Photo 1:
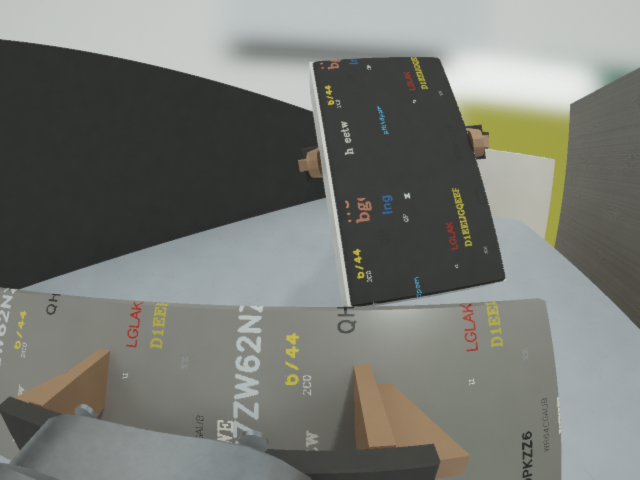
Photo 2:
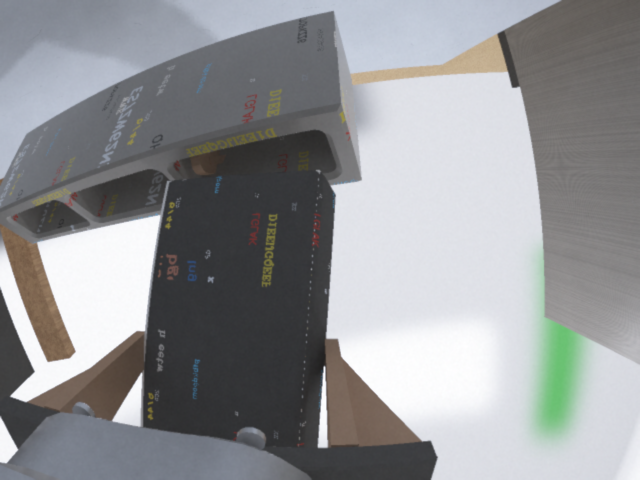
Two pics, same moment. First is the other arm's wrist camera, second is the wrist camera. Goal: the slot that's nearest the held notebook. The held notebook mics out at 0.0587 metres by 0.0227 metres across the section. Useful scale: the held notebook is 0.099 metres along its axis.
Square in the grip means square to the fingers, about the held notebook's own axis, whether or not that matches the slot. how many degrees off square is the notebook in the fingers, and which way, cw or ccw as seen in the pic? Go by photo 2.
15.2° ccw
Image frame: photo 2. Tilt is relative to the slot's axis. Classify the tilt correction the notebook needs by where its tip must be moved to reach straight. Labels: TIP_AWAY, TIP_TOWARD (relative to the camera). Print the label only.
TIP_AWAY
